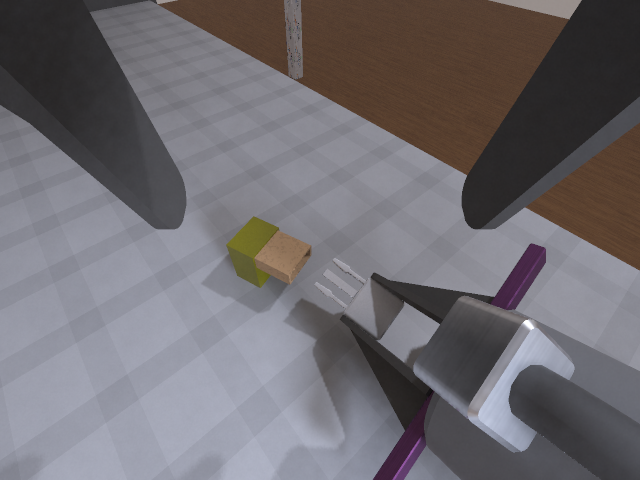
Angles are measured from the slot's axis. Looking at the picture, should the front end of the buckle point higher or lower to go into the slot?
lower

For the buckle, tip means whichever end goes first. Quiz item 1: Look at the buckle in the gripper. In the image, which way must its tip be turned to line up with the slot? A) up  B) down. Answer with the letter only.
B

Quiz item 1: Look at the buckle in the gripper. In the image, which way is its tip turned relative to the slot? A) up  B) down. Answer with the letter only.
A

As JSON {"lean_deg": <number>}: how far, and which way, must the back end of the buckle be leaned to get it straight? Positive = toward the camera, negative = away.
{"lean_deg": 8.7}

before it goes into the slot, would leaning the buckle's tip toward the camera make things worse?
yes

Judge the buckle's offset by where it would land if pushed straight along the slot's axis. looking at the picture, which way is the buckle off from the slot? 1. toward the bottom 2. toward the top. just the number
2

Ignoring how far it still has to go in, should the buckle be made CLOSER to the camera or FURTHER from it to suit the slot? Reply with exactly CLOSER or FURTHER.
FURTHER
